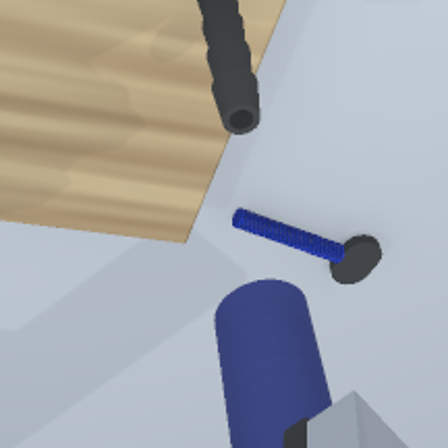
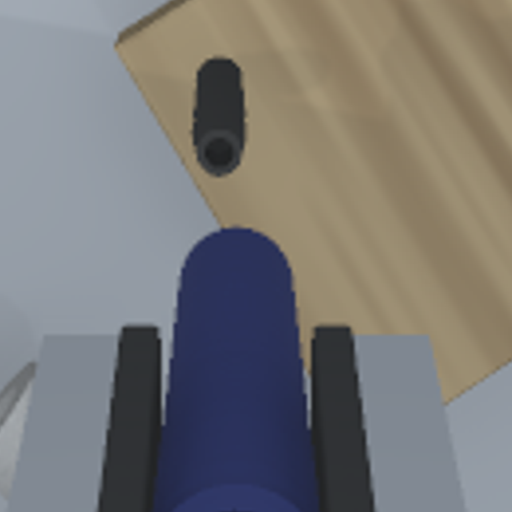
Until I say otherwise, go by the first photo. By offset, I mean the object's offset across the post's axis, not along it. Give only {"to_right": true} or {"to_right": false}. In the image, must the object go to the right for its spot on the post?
{"to_right": true}
